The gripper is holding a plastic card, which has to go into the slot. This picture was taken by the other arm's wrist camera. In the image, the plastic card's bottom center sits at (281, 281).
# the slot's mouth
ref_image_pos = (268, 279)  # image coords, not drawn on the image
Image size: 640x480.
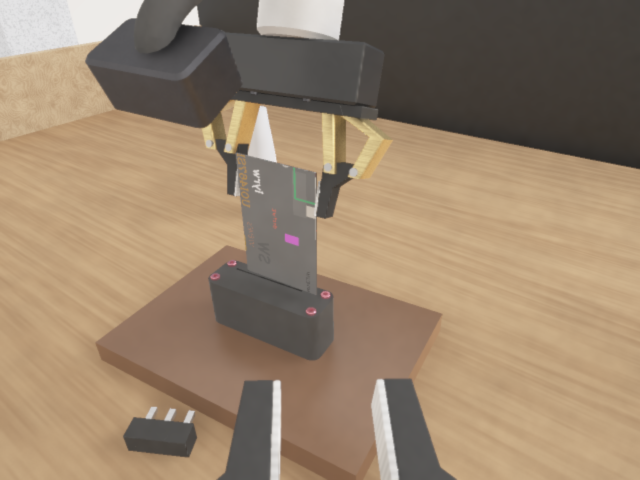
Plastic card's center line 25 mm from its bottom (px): (279, 251)
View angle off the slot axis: 53.9°
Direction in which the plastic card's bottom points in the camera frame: [0.00, 0.83, 0.56]
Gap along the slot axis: 4 mm
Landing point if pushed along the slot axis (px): (281, 286)
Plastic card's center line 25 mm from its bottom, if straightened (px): (278, 250)
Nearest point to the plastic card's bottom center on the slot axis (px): (267, 274)
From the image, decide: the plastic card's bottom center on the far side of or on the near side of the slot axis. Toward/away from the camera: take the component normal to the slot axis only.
Near side
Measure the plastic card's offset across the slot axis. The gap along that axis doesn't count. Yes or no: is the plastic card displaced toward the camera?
Yes
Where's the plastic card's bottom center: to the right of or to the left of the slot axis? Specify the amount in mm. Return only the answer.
9 mm right
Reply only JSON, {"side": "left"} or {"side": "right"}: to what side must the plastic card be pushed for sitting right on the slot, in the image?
{"side": "left"}
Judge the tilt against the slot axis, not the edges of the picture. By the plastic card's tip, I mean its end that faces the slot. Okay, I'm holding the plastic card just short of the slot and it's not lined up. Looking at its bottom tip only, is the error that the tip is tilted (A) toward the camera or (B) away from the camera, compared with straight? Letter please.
B
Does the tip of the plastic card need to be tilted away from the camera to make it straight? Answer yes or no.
no
